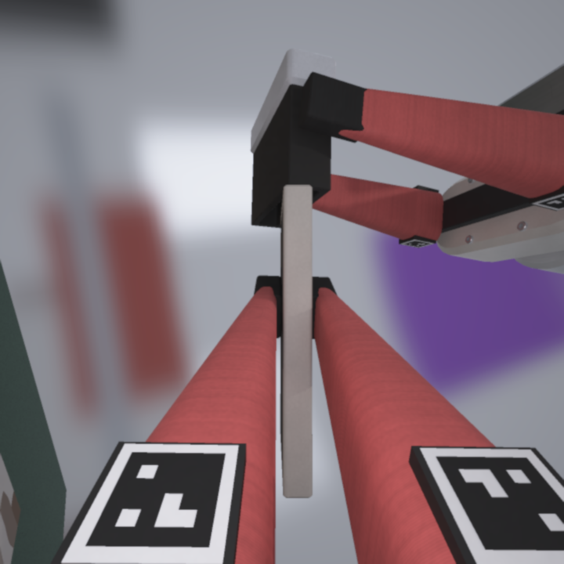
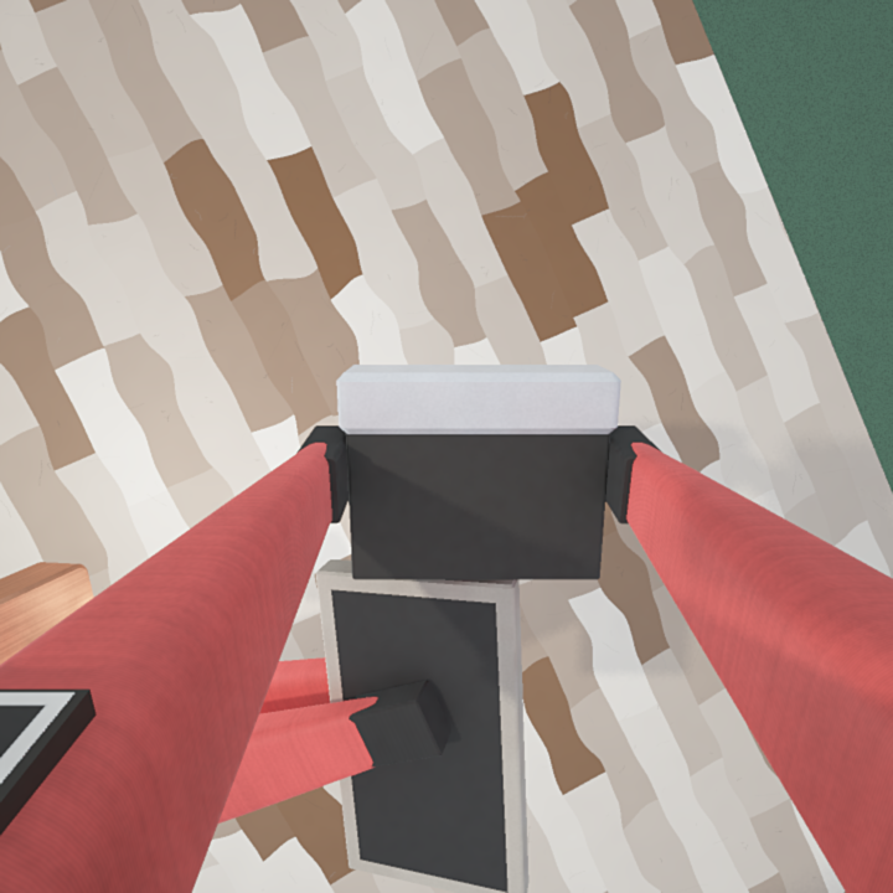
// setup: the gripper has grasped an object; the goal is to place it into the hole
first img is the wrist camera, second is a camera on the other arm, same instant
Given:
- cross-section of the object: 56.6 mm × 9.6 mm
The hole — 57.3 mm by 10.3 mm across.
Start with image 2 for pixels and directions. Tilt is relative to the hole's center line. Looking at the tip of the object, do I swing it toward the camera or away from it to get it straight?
Toward

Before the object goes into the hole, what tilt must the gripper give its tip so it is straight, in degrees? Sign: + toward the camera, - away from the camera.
+2°

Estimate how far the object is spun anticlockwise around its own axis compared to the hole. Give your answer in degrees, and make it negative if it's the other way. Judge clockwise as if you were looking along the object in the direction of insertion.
+16

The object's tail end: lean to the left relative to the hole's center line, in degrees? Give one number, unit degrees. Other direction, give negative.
-3

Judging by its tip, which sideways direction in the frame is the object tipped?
Left

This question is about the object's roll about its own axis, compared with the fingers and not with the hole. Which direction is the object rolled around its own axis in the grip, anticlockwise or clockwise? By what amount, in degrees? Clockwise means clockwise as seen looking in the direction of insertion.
0 deg

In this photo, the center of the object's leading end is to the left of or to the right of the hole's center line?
Left

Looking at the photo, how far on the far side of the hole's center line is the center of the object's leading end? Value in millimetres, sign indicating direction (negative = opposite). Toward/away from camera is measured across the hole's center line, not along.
+1.2

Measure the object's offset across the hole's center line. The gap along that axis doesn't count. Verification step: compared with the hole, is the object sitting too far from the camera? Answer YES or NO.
YES

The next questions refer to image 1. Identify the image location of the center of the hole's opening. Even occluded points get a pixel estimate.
(284, 210)

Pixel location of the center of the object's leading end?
(293, 204)

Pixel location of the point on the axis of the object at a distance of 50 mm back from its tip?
(293, 328)

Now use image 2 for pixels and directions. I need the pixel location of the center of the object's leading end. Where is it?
(414, 571)

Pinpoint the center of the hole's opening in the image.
(474, 565)

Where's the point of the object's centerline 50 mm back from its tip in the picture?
(426, 729)

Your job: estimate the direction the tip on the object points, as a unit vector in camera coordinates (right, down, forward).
[-0.06, -0.98, -0.21]

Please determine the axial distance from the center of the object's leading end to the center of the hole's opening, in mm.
2.2 mm

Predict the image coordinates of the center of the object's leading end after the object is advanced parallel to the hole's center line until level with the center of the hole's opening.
(414, 563)

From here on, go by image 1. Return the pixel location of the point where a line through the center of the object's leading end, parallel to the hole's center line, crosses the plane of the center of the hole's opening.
(293, 199)

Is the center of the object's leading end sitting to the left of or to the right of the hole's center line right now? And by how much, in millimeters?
Right, 3.9 mm
